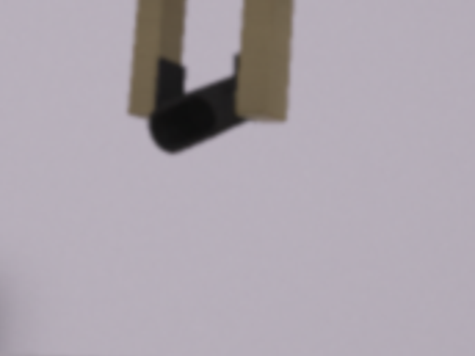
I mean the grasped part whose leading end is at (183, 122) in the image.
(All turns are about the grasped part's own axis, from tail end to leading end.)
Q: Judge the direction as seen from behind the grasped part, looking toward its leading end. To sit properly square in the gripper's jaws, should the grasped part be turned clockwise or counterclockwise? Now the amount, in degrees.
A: counterclockwise, 21.0 degrees

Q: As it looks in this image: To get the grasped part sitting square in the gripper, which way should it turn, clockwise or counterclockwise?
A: clockwise

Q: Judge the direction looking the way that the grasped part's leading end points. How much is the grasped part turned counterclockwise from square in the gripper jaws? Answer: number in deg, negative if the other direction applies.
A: -21.0

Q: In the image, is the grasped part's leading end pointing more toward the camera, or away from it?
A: toward
